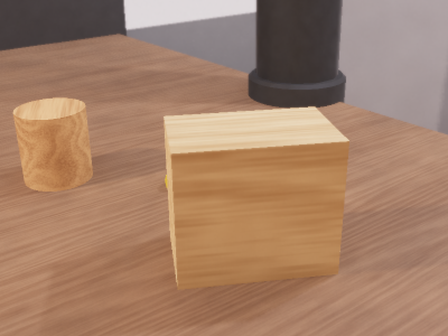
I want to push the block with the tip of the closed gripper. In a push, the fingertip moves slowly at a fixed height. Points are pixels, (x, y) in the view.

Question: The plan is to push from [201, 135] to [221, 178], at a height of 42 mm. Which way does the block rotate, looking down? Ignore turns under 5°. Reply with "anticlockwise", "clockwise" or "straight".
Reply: anticlockwise
